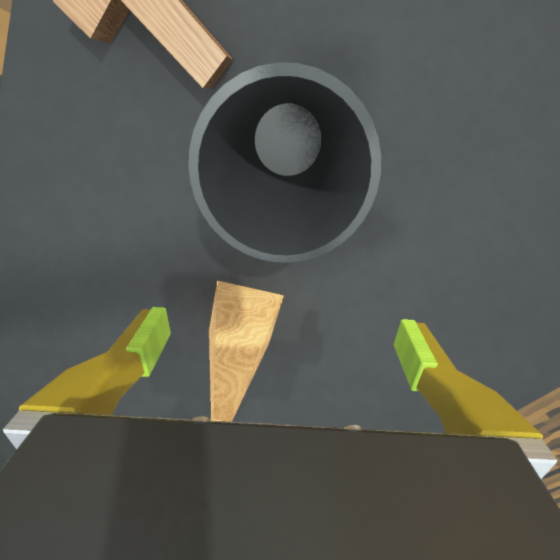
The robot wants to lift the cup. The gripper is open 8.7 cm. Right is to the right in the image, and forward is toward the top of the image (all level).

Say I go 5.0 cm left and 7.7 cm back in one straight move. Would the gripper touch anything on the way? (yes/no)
no
